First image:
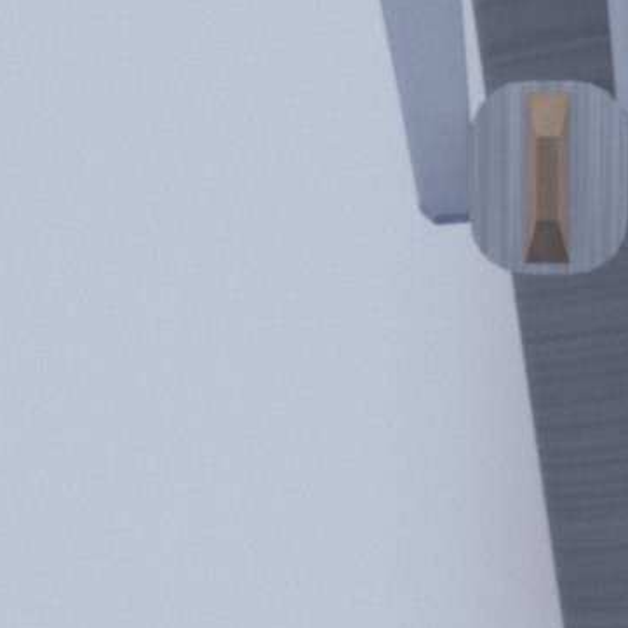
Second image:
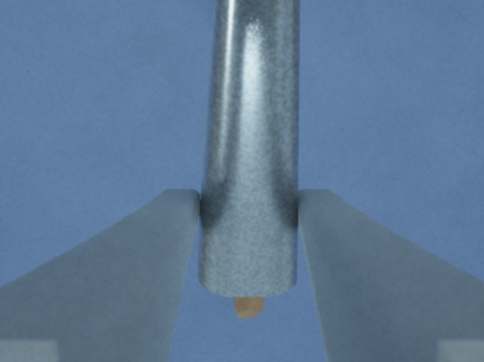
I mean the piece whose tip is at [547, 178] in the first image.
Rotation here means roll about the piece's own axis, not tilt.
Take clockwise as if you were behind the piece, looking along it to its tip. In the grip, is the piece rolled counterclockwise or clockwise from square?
counterclockwise
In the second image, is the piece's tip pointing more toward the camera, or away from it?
away
